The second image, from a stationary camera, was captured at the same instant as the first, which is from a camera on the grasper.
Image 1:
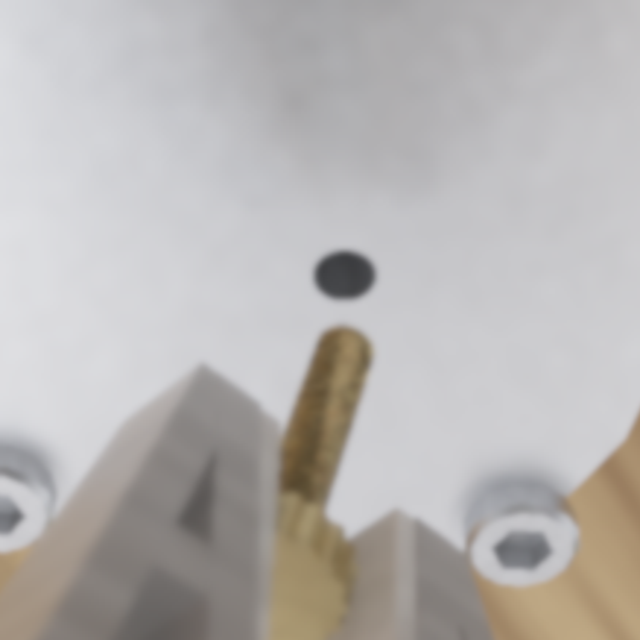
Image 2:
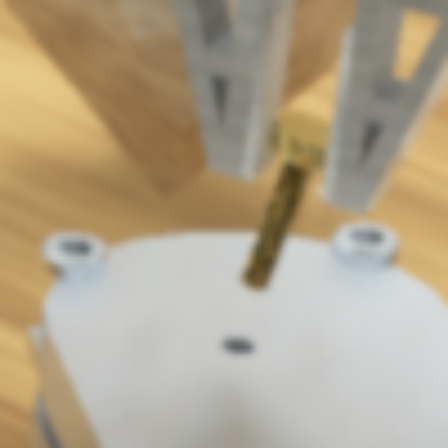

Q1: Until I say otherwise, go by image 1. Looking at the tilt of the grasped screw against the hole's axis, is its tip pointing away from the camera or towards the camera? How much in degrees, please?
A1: away, 3 degrees

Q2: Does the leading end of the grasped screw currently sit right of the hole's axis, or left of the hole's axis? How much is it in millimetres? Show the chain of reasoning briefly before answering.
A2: Tip at (346, 348), hole at (344, 275)
Gap along the axis ≈ 7.6 mm
Pushed straight in, it lands at (343, 250)
Its miss has a component of 0.8 px left
Scale that way ≈ 19.66 px/mm
Offset = 0.8 / 19.66 = 0.0 mm
Answer: 0.0 mm

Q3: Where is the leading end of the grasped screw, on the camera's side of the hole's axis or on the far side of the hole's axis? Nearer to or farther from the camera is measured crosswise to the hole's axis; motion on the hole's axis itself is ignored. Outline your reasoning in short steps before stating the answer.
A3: Image 1: tip at (346, 348), hole at (344, 275)
Image 2: tip at (253, 284), hole at (238, 346)
Let g be the gap along the axis, d the offset away from image 1's camera, and s the offset to the right in image 1
s ≈ 0.0 mm
In image 1 it looks 3.4 mm out along the axis: 0.62 g + 0.79 d = 3.4
In image 2 it looks 6.0 mm out along the axis: 0.87 g + 0.44 d - 0.22 s = 6.0
Solving: g = 7.8 mm, d = -1.8 mm
Answer: camera's side
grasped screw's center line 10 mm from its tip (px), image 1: (300, 482)
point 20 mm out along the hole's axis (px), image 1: (353, 558)
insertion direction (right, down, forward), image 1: [-0.05, -0.69, 0.72]
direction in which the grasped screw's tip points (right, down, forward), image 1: [0.17, -0.64, 0.75]
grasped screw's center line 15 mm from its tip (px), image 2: (304, 149)
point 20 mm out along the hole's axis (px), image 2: (259, 161)
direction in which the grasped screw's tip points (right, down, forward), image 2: [-0.30, 0.86, 0.41]
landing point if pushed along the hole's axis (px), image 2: (245, 354)
